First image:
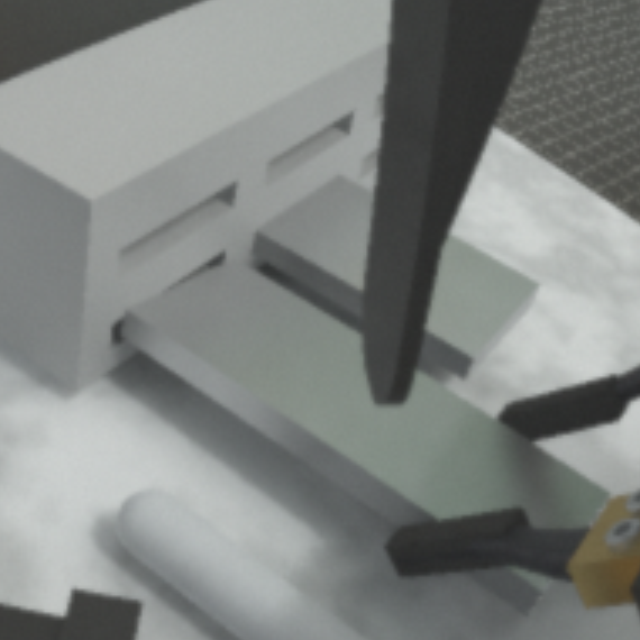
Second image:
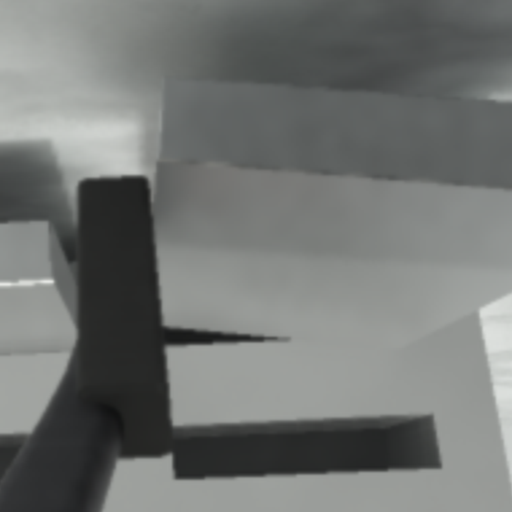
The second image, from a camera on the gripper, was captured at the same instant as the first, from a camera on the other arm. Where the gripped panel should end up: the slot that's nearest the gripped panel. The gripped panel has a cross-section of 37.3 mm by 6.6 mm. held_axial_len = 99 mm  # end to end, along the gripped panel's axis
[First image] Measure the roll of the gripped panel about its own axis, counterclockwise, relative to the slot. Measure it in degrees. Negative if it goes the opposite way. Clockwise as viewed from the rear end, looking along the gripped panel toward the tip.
-8
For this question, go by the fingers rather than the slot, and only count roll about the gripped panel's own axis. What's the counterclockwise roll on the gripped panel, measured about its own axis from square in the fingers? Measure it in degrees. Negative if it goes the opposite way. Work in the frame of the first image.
-8
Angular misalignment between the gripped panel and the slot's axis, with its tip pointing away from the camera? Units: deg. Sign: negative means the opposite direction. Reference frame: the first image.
+1
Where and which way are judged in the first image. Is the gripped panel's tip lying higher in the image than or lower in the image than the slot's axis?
Higher
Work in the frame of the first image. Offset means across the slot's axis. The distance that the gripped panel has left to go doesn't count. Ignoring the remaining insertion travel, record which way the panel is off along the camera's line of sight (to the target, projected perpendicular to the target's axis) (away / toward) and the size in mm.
Away, 1.8 mm
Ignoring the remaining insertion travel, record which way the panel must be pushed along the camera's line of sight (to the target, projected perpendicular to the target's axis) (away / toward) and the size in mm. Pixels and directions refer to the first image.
Toward, 1.8 mm
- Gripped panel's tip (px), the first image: (179, 294)
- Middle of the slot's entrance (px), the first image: (170, 297)
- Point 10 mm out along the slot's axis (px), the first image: (206, 320)
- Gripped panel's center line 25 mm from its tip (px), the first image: (269, 352)
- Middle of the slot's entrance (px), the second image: (286, 314)
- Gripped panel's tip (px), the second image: (270, 314)
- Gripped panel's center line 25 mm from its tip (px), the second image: (291, 289)
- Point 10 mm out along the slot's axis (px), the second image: (293, 304)
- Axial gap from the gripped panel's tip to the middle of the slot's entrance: 0.6 mm
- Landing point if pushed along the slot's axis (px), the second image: (270, 314)
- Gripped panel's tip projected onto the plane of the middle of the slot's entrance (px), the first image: (177, 293)
